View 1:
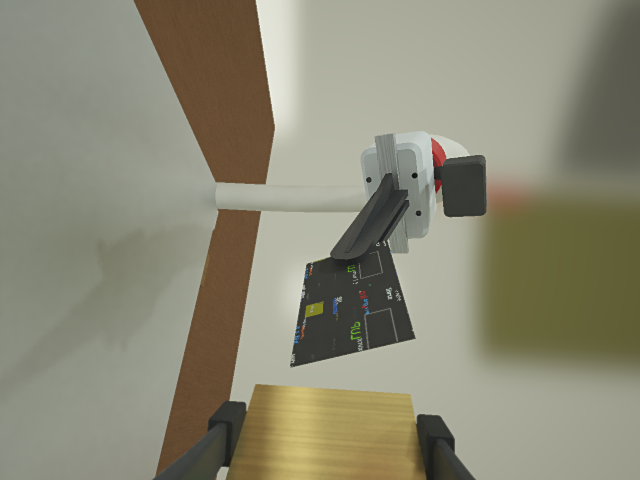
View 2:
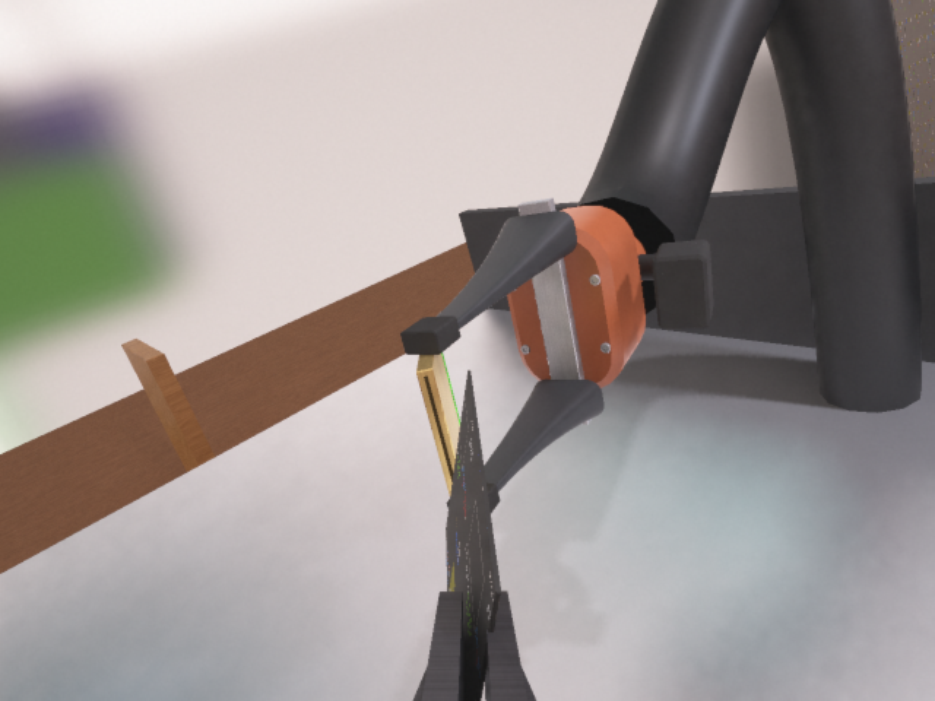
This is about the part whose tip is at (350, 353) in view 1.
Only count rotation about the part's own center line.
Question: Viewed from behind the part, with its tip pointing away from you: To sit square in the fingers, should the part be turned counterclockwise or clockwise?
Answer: Counterclockwise

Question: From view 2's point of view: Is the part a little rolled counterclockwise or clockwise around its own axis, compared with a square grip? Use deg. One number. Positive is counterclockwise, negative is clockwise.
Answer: -8

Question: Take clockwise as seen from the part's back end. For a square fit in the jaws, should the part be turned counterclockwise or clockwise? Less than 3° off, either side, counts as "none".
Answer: Counterclockwise
